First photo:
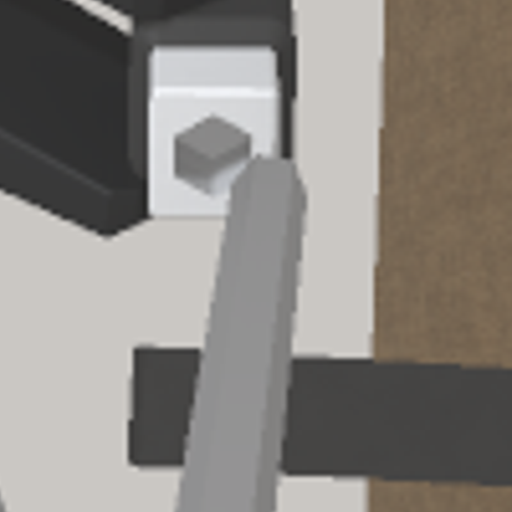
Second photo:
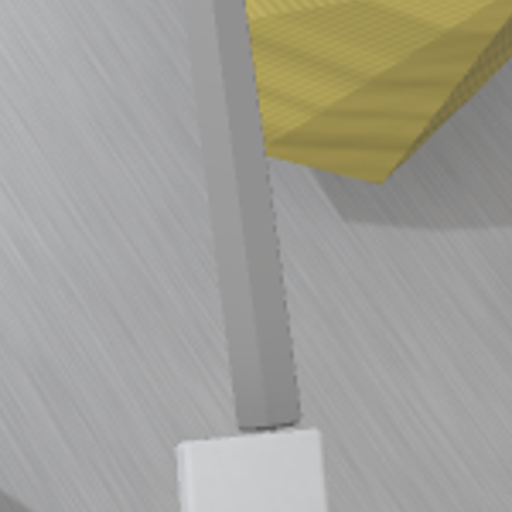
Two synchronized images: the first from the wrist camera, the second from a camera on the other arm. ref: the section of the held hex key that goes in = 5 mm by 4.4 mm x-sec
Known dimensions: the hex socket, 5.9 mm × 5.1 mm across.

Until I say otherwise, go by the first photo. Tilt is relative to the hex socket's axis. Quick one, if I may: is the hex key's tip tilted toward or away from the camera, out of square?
Away
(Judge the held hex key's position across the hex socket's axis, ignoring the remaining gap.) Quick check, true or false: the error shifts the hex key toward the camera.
False
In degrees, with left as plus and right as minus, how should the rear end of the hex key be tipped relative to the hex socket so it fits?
-5°
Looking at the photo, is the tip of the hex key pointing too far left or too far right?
It's pointing too far right.
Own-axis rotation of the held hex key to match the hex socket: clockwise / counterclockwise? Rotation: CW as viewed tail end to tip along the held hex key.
Clockwise
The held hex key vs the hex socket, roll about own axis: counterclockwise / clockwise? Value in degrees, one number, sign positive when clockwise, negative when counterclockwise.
-21
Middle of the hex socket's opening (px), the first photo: (213, 156)
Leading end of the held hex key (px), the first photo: (270, 186)
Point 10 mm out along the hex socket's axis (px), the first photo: (215, 224)
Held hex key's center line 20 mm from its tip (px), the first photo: (251, 319)
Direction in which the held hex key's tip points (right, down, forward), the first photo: [0.08, -0.17, 0.98]
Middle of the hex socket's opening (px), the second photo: (247, 435)
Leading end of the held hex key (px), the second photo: (270, 427)
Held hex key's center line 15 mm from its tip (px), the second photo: (241, 207)
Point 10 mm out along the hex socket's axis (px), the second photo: (234, 282)
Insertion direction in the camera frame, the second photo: [0.10, 0.95, -0.29]
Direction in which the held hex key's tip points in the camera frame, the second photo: [0.14, 0.97, -0.20]
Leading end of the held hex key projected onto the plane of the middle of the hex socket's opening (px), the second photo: (271, 432)
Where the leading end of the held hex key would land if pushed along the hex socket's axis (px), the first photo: (269, 184)
